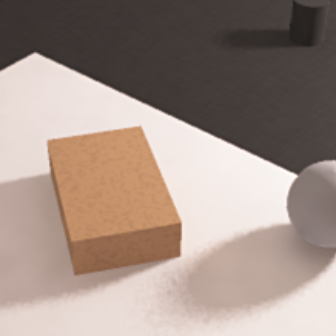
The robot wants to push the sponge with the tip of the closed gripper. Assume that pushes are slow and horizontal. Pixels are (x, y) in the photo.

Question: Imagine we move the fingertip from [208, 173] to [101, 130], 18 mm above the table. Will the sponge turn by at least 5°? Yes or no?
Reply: Yes
